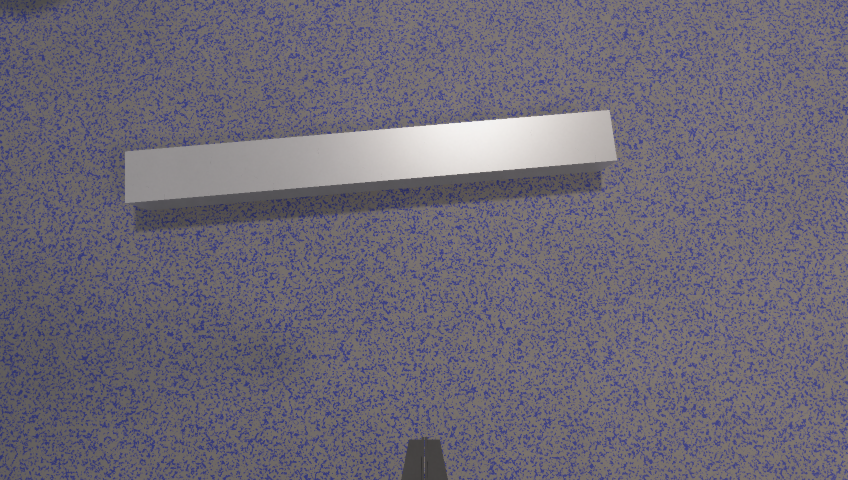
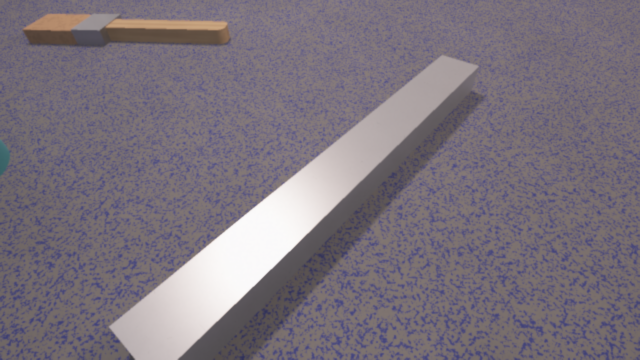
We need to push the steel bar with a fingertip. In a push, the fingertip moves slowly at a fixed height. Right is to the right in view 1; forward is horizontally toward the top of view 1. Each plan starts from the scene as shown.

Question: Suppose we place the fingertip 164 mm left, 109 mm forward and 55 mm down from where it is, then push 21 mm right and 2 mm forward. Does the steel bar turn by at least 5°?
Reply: No.

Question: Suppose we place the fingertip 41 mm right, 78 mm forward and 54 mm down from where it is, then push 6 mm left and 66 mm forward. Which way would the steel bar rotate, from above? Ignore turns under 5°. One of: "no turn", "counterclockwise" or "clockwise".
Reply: counterclockwise

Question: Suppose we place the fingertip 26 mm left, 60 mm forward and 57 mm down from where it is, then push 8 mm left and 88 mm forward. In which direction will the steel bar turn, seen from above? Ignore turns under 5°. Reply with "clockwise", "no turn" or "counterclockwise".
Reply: clockwise

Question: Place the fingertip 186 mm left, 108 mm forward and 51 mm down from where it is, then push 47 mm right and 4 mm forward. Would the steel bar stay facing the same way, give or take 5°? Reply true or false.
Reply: true

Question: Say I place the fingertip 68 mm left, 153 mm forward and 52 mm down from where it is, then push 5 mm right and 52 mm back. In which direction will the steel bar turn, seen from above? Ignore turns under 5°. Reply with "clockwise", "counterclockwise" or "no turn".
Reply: counterclockwise

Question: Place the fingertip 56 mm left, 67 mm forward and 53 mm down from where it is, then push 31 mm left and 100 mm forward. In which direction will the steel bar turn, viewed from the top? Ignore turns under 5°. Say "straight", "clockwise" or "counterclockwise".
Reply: clockwise
